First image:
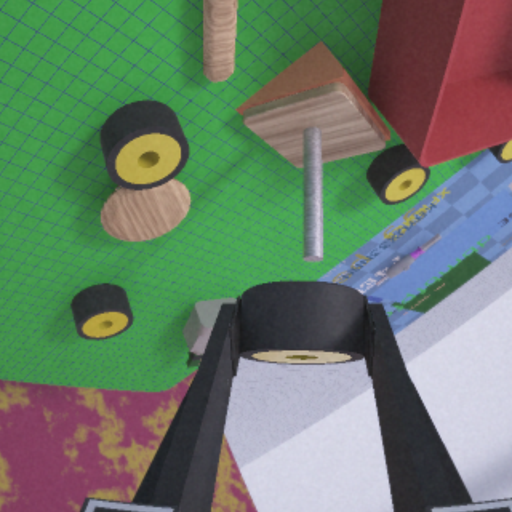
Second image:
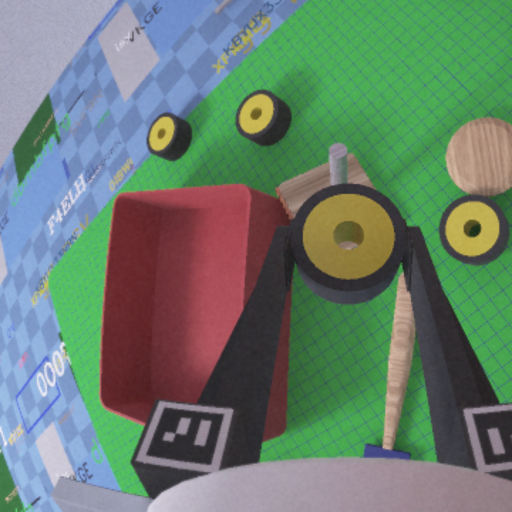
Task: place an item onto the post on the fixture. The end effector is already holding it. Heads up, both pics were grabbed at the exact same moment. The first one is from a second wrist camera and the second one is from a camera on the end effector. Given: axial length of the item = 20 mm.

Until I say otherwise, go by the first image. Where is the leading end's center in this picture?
(302, 296)

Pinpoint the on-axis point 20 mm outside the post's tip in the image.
(313, 300)

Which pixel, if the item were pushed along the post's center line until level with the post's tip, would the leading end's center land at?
(302, 201)

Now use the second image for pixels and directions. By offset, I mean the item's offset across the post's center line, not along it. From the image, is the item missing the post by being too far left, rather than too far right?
No

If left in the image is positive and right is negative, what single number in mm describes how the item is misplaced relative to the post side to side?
-3.2 mm

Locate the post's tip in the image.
(338, 150)

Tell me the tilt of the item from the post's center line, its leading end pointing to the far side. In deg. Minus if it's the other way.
1

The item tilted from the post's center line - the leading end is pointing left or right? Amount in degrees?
1° left

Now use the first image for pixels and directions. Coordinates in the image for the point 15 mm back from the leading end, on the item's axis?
(302, 341)

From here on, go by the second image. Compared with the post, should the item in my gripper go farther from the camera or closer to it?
It should go farther from the camera.

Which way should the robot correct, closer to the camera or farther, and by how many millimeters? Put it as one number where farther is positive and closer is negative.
+68.4 mm

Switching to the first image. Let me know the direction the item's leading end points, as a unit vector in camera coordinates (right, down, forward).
[0.02, -0.94, 0.35]

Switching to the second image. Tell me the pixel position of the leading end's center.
(347, 254)

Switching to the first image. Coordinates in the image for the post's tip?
(313, 259)

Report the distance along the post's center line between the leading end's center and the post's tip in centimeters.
3.34 cm

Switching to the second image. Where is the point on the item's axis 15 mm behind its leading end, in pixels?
(348, 240)

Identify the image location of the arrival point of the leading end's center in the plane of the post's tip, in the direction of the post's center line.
(347, 280)
